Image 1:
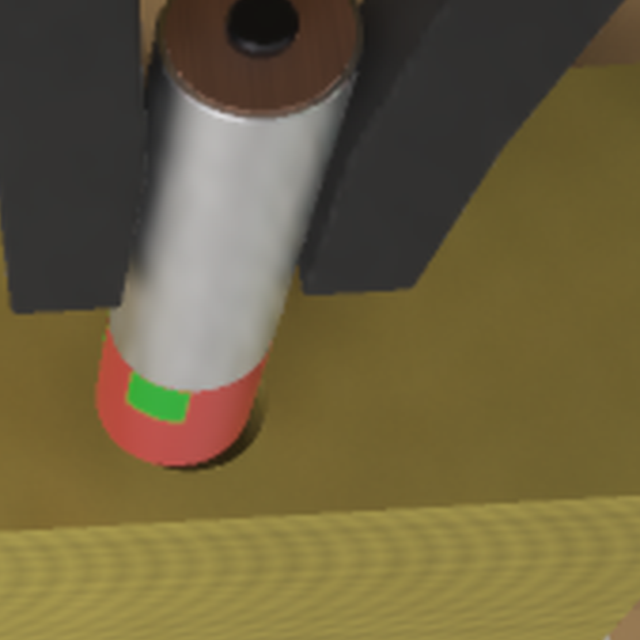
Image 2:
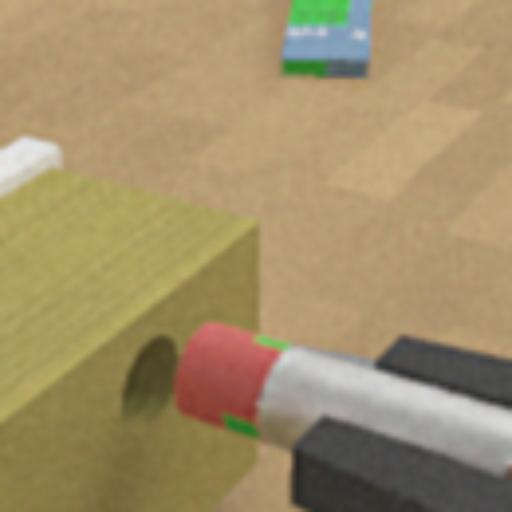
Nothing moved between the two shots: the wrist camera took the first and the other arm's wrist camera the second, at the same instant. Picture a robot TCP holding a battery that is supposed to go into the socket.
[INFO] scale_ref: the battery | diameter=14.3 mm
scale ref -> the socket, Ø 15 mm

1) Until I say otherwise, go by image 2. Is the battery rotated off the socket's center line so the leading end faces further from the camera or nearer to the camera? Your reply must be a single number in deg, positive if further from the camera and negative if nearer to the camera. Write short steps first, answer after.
If it were straight, the battery would be seen about 63° from end-on
It's seen about 63° from end-on
Its back end leans 63 - 63 = 0°
Answer: 0

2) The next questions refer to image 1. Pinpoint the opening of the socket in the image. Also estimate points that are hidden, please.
(188, 401)

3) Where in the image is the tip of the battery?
(173, 398)

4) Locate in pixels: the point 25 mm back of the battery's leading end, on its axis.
(209, 243)

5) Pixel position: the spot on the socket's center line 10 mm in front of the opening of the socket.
(202, 346)

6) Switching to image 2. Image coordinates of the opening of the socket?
(150, 383)

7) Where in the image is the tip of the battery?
(199, 369)

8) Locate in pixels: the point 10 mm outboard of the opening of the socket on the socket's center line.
(208, 403)

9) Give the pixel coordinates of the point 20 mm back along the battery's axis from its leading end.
(321, 408)

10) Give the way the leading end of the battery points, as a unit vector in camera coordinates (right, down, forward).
[-0.78, -0.22, 0.59]

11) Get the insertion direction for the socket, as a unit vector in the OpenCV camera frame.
[-0.78, -0.22, 0.59]

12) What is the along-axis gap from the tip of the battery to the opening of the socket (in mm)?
6.8

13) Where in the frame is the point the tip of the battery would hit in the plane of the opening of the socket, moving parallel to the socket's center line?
(160, 356)

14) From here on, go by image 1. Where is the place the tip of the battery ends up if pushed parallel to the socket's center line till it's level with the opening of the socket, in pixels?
(164, 434)
